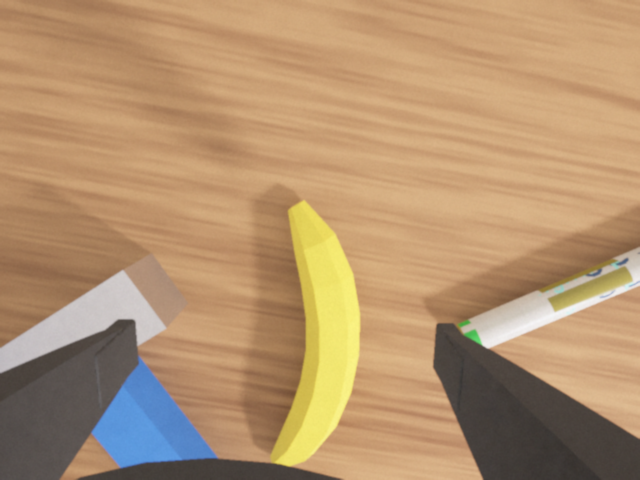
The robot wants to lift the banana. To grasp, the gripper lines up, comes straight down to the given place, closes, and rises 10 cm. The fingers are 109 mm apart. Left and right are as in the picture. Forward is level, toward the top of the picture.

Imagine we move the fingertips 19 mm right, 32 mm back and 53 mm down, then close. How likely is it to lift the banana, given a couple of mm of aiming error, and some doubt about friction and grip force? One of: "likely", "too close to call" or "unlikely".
likely
